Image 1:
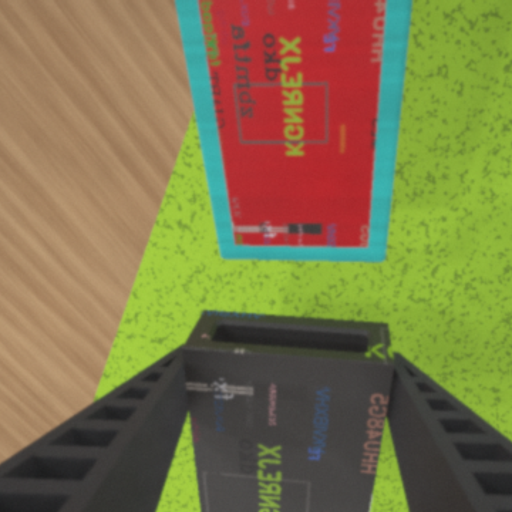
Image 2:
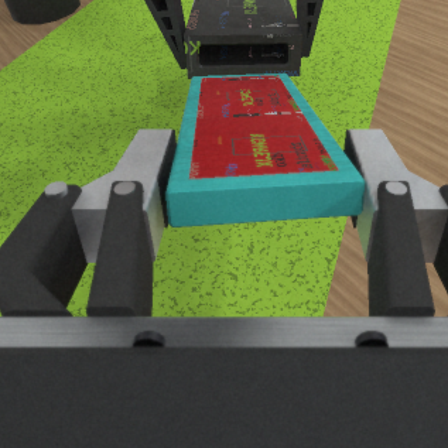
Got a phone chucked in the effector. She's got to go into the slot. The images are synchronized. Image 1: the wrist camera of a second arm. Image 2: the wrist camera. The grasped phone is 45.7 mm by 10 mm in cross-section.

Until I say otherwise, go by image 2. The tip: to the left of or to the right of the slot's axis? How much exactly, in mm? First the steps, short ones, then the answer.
Tip at (240, 84), slot at (243, 55)
Gap along the axis ≈ 24.8 mm
Pushed straight in, it lands at (239, 64)
Its miss has a component of 4.6 px to the left
Scale that way ≈ 1.9 px/mm
Offset = 4.6 / 1.9 = 2.4 mm
Answer: Left, 2.4 mm
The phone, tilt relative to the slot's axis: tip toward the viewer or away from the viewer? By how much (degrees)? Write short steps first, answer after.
If it were straight, the phone would be seen about 26° from end-on
It's seen about 14° from end-on
Its tail end leans 26 - 14 = 12° toward the viewer, so its tip points away from the viewer
Answer: Away, 12 degrees
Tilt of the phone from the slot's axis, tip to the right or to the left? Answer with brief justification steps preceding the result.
Tip at (240, 84)
50 mm back along its center line: (247, 116)
If it were straight, that would be at (241, 142)
The difference has a component of 6.8 px to the right
At about 2.65 px/mm, that's 6.8 / 2.65 = 2.6 mm
Its tail end leans asin(2.6 / 50) = 3° that way, so its tip points to the left
Answer: Left
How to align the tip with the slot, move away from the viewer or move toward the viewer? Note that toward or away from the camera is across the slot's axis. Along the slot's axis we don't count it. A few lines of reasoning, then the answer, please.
Image 2: tip at (240, 84), slot at (243, 55)
Image 1: tip at (302, 252), slot at (290, 335)
Let g be the gap along the axis, d the offset away from image 2's camera, and s the offset to the right in image 2
s ≈ -2.4 mm
In image 2 it looks 13.6 mm out along the axis: 0.38 g + 0.93 d + 0.01 s = 13.6
In image 1 it looks 23.6 mm out along the axis: 0.86 g + 0.51 d + 0.04 s = 23.6
Solving: g = 24.9 mm, d = 4.5 mm
Answer: Toward
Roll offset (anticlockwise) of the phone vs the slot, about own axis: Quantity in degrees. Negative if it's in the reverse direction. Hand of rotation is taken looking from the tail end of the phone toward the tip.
0
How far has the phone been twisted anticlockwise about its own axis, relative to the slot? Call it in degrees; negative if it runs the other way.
0
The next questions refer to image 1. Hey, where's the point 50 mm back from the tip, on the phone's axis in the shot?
(295, 47)
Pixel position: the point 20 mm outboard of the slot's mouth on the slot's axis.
(292, 273)
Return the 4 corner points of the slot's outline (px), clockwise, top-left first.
(218, 320), (368, 331), (369, 351), (209, 339)
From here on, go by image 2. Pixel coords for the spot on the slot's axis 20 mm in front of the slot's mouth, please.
(244, 71)
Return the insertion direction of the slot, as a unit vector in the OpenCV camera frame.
[-0.05, -0.51, 0.86]
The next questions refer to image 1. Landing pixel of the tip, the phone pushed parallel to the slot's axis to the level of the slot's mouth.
(300, 328)
